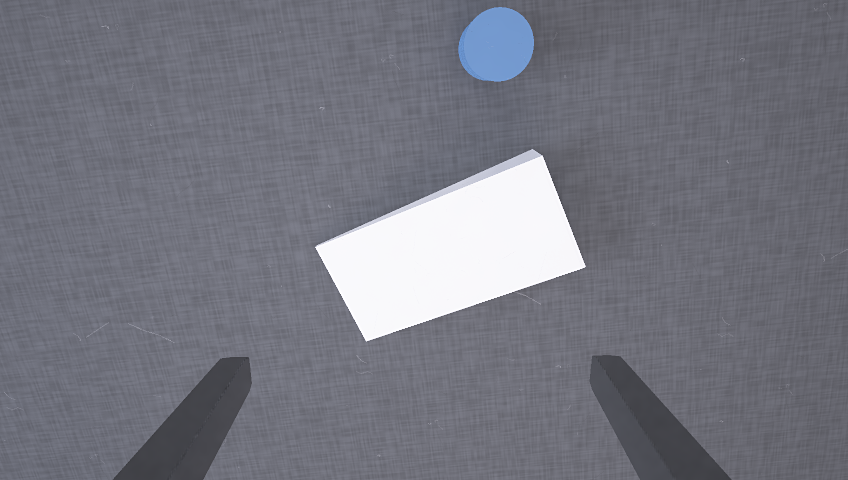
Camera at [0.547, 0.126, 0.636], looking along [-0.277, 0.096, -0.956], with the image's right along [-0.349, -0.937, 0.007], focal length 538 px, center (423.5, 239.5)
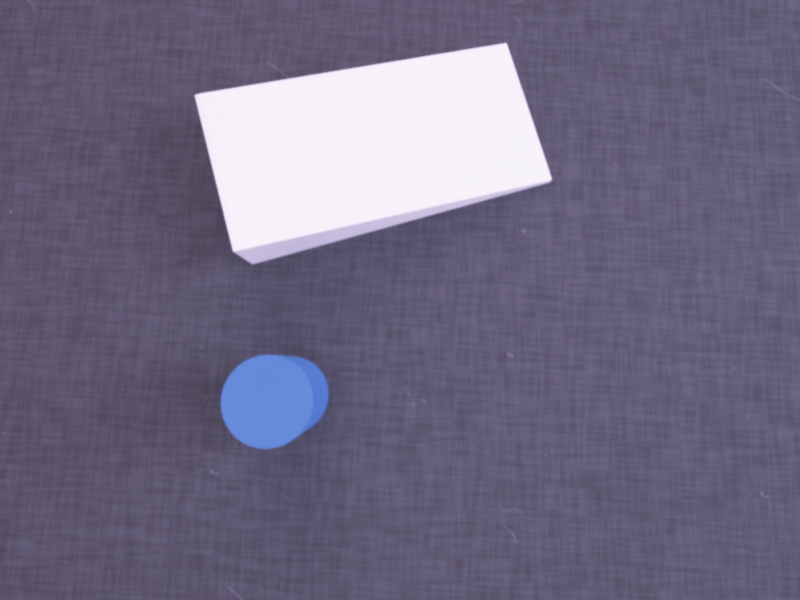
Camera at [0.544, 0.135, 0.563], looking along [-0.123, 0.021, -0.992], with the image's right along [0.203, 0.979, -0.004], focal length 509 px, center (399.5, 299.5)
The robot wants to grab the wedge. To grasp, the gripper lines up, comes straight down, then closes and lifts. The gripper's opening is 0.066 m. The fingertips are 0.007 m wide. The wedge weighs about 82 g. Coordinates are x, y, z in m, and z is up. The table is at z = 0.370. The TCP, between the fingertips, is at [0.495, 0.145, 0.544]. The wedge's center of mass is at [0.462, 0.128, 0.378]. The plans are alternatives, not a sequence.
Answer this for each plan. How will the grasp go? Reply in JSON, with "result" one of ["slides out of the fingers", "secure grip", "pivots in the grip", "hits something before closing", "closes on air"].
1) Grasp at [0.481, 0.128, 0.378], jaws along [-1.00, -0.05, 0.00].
{"result": "hits something before closing"}
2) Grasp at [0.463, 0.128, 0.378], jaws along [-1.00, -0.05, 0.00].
{"result": "secure grip"}
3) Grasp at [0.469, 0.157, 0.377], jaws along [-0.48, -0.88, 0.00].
{"result": "hits something before closing"}
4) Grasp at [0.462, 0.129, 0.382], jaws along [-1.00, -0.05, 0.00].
{"result": "secure grip"}
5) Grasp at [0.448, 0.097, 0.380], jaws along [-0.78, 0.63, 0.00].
{"result": "slides out of the fingers"}
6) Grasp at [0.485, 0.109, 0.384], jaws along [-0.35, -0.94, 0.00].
{"result": "slides out of the fingers"}
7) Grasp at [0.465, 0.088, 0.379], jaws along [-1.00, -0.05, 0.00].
{"result": "secure grip"}
